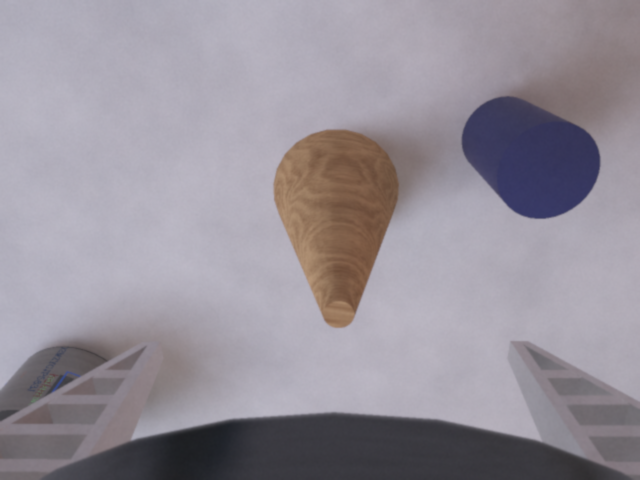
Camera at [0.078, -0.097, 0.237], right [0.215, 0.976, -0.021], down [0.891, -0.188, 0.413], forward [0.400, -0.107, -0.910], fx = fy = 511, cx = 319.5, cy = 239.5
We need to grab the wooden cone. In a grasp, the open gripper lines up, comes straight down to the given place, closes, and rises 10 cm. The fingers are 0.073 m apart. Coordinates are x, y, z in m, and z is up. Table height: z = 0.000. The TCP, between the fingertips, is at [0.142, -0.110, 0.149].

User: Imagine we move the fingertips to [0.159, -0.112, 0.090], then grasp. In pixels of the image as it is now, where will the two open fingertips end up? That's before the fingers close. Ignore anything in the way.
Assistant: [228, 283] and [449, 282]

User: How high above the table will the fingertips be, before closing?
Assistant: 0.090 m

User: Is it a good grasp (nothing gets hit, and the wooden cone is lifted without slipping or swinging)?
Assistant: Yes

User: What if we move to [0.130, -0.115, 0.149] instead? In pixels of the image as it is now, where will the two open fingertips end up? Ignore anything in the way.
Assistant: [118, 306] and [478, 305]

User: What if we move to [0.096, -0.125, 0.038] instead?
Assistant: [171, 78] and [365, 75]

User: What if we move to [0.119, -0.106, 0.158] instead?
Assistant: [123, 272] and [537, 270]

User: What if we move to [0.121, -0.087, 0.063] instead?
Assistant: [278, 139] and [491, 136]

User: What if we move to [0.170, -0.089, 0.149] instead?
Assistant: [289, 434] and [610, 434]
